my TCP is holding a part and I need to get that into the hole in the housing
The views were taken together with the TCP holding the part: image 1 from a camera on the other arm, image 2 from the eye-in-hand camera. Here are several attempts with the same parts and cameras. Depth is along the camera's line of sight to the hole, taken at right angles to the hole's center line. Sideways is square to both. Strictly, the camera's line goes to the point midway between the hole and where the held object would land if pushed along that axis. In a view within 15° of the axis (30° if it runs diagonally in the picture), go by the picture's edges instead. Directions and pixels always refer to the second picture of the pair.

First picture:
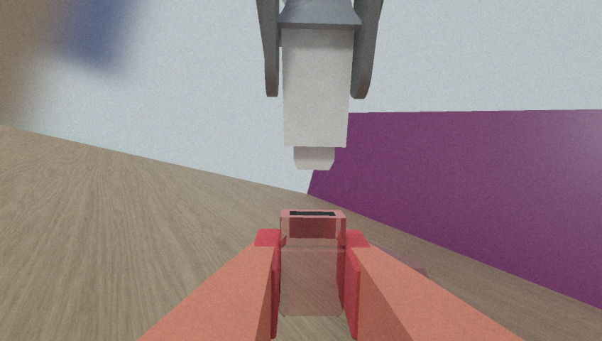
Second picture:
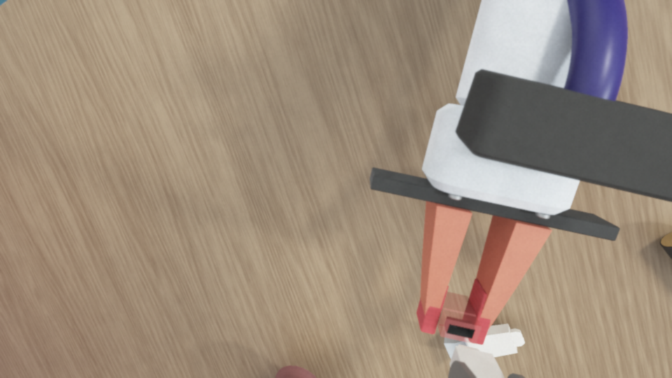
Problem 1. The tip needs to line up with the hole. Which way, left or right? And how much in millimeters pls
0.0 mm
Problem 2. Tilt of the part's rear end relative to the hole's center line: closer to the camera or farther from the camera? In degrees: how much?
0°
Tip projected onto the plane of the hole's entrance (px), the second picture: (460, 331)

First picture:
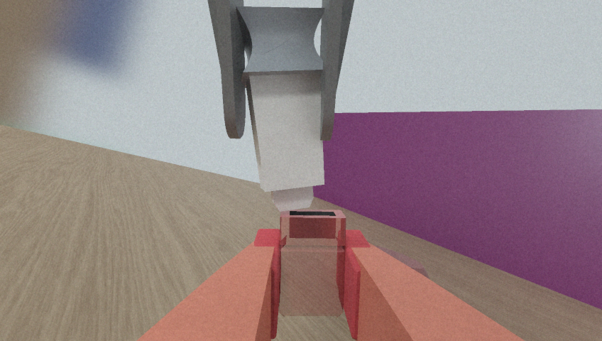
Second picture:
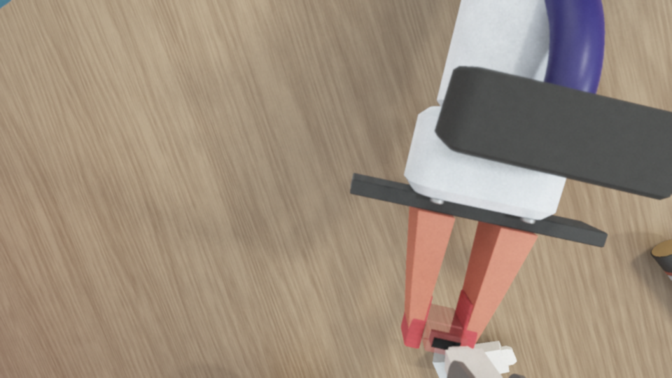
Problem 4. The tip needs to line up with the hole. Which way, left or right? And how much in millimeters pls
3.7 mm left
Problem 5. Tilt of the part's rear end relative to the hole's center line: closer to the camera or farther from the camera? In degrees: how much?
4° farther
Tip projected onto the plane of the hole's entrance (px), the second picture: (457, 347)

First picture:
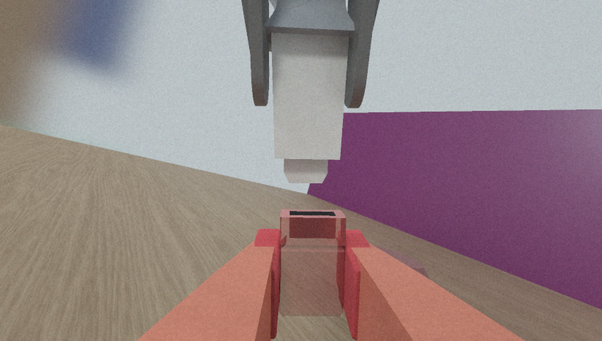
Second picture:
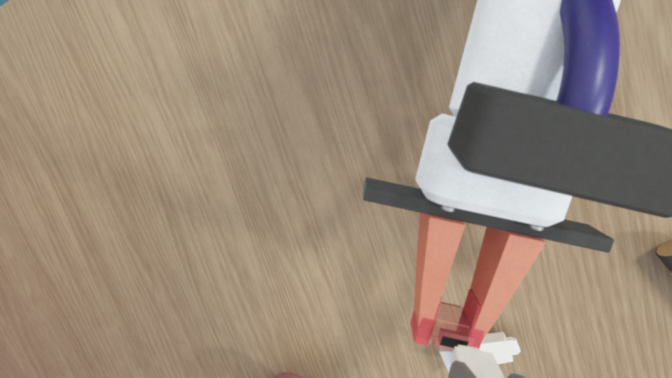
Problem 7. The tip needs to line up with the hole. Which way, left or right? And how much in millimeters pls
4.1 mm left
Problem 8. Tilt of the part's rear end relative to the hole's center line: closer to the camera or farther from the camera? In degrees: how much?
0°
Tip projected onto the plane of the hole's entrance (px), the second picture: (462, 335)

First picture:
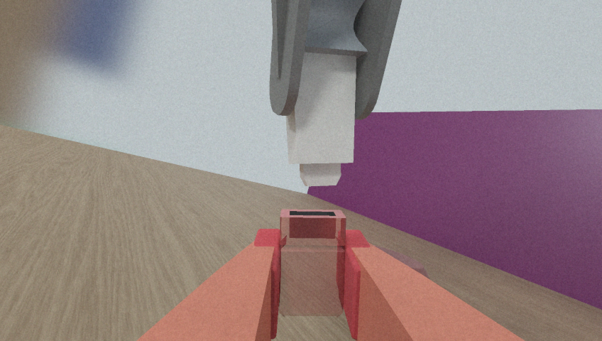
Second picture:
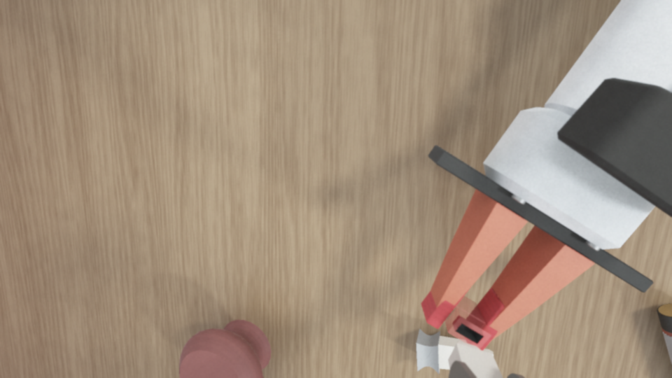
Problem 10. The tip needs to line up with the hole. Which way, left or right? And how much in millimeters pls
2.9 mm right
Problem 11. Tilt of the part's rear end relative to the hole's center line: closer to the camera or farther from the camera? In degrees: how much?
4° farther
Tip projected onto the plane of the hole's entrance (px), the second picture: (462, 335)

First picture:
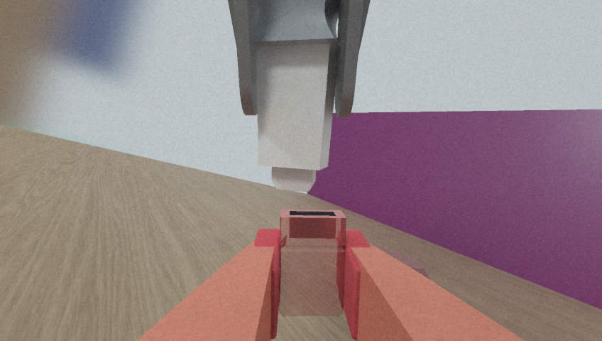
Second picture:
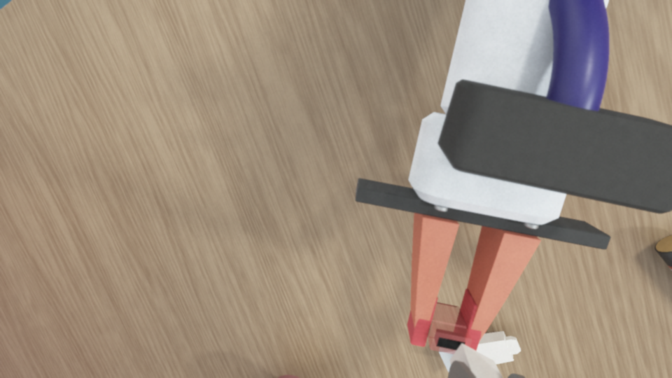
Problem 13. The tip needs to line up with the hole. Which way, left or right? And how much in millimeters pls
5.6 mm left
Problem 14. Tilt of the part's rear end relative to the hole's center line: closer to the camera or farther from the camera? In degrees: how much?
3° closer
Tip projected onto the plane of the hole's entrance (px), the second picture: (464, 340)

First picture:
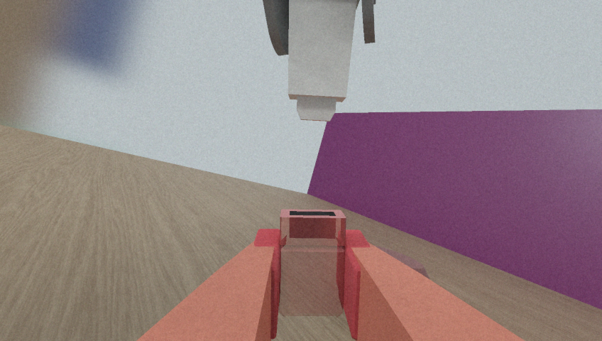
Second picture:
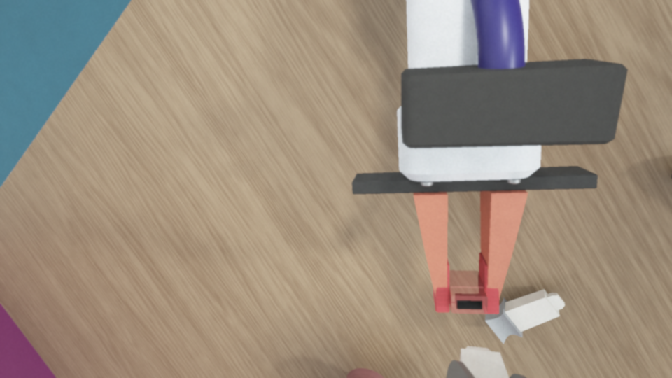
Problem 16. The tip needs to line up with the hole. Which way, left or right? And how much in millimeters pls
1.7 mm right
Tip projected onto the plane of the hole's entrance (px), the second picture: (468, 314)
